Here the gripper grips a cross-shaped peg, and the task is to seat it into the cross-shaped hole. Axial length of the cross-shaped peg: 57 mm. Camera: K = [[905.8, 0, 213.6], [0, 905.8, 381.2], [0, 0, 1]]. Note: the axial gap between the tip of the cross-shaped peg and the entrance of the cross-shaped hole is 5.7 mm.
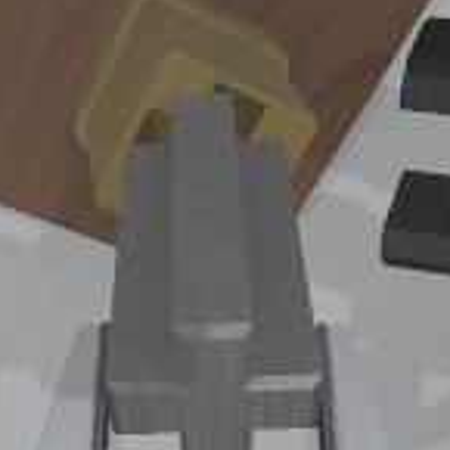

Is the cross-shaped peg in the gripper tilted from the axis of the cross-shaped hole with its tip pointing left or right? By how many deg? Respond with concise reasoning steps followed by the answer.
Tip at (205, 163)
50 mm back along its center line: (213, 369)
If it were straight, that would be at (272, 338)
The difference has a component of 66.3 px left
At about 8.12 px/mm, that's 66.3 / 8.12 = 8.2 mm
Its rear end leans asin(8.2 / 50) = 9° that way, so its tip points right
Final answer: 9° right
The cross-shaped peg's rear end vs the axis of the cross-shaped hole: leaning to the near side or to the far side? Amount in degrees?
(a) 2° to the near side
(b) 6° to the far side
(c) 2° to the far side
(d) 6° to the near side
c
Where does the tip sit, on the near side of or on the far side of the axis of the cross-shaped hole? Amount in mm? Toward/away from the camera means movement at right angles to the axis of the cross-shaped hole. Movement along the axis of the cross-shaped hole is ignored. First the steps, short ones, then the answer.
Tip at (205, 163), cross-shaped hole at (205, 162)
Gap along the axis ≈ 5.7 mm
Pushed straight in, it lands at (199, 148)
Its miss has a component of 14.5 px to the near side
Scale that way ≈ 5.43 px/mm
Offset = 14.5 / 5.43 = 2.7 mm
Final answer: 2.7 mm to the near side
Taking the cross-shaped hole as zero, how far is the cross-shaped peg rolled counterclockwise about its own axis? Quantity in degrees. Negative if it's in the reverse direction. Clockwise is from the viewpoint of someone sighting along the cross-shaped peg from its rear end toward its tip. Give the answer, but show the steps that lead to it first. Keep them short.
Across its tip, its midline runs from (135, 165) to (274, 160)
Matched to the cross-shaped hole, that would run from (142, 133) to (264, 191)
So it's rolled about 30° counterclockwise
Final answer: +30
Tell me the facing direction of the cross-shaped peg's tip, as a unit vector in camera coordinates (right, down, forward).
[-0.03, -0.69, 0.72]
